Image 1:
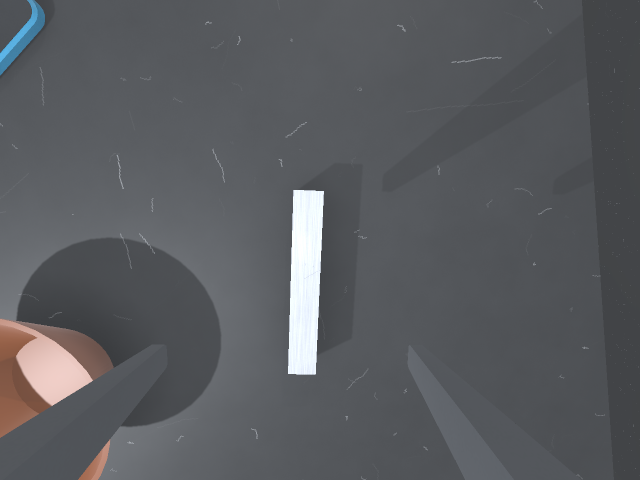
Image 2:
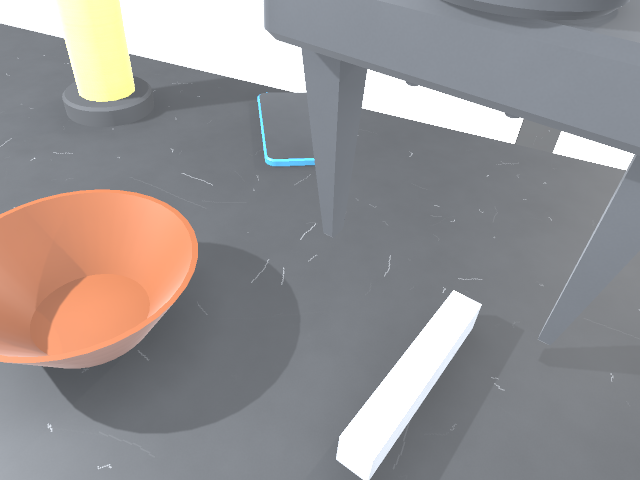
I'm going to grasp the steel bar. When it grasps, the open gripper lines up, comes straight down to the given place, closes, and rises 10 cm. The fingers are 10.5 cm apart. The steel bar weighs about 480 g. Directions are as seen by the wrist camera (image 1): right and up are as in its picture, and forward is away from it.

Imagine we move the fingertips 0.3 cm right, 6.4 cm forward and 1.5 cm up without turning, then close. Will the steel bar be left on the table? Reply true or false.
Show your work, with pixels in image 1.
Open fingertips: (225, 292) and (382, 293)
Their height above the table: 2.9 cm
Way in: clear.
Between the pads: nothing. They close 0.5 cm short of it.
Answer: true
